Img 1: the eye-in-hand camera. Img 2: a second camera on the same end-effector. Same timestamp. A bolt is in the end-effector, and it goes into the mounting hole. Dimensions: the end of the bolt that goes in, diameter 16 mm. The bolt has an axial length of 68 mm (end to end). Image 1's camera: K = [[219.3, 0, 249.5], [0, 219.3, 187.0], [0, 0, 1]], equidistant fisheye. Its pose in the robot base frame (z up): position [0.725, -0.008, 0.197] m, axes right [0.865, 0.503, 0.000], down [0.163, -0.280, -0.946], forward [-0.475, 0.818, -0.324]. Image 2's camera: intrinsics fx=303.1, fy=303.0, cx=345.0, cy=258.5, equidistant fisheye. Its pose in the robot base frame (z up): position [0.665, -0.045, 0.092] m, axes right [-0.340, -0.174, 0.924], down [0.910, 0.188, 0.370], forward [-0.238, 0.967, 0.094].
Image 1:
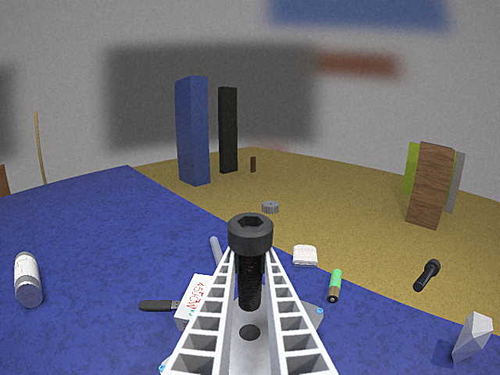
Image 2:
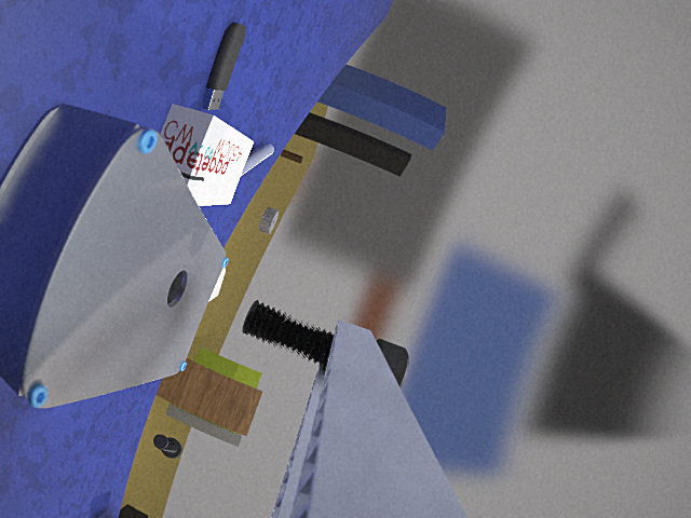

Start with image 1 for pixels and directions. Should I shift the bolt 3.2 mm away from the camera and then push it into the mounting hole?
No. That move goes the wrong way. Tilt the bolt's tail end 3° away from the camera, pivoting on its tip. Move the bolt 3.2 mm toward the camera. Then slide it straight in.
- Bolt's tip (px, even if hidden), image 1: (249, 303)
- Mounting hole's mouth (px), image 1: (249, 332)
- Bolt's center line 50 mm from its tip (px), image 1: (250, 249)
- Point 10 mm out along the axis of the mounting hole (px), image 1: (249, 325)
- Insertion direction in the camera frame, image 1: [0.00, 0.95, 0.32]
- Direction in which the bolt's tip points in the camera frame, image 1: [-0.01, 0.93, 0.37]
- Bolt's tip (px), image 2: (249, 316)
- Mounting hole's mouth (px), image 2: (177, 288)
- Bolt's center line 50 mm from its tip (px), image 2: (359, 361)
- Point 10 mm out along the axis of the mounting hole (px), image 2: (197, 298)
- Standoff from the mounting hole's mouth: 33.4 mm
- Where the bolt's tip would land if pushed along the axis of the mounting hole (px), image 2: (181, 285)
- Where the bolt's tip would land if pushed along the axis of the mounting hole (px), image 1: (249, 329)

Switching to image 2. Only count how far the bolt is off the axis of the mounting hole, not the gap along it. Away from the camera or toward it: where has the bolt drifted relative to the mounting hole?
Away from it

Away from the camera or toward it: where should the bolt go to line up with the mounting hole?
Toward it

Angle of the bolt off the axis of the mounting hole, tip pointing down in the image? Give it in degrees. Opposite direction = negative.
-2

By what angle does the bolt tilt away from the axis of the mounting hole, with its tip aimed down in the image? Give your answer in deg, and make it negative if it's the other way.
-2
